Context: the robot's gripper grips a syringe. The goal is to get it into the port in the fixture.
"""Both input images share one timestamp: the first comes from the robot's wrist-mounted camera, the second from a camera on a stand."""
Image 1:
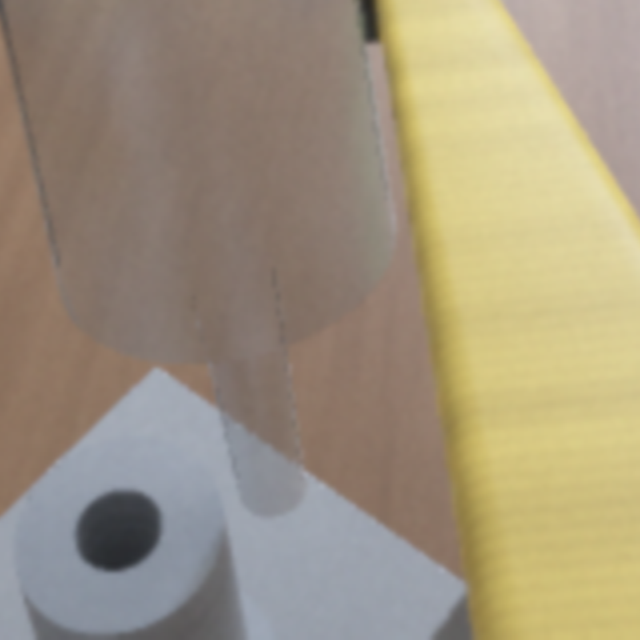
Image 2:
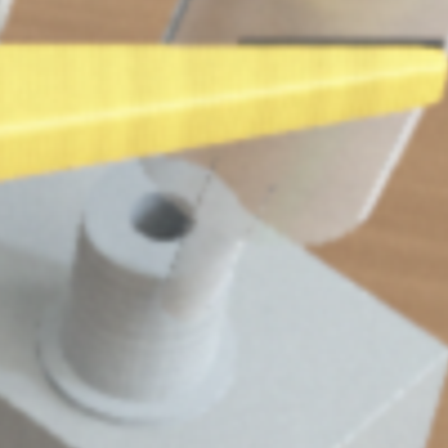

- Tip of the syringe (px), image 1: [272, 491]
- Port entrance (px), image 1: [118, 529]
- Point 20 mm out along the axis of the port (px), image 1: [65, 309]
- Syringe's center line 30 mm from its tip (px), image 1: [196, 88]
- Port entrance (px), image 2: [162, 216]
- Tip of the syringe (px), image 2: [183, 302]
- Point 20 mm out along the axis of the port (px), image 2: [194, 54]
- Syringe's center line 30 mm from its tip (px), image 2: [300, 53]
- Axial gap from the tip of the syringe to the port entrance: 0.05 cm
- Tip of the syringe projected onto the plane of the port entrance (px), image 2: [183, 306]
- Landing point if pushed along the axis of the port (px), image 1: [273, 496]

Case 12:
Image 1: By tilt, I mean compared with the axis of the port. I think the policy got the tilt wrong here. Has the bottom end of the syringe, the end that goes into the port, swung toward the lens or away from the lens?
toward

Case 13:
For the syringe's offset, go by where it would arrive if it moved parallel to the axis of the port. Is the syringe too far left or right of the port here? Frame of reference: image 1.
right

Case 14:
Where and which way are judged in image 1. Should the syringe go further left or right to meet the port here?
left
